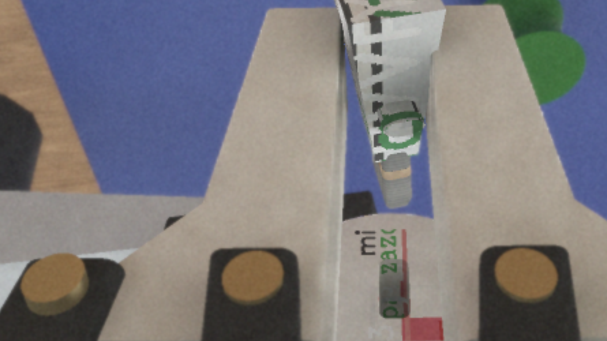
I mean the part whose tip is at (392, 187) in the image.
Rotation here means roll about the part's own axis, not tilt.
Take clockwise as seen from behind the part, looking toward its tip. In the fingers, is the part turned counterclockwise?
yes

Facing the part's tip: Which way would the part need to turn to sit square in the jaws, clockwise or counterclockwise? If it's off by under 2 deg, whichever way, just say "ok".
counterclockwise

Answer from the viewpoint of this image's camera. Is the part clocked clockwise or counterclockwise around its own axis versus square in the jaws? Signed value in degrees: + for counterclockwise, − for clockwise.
+12

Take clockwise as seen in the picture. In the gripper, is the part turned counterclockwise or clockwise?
counterclockwise
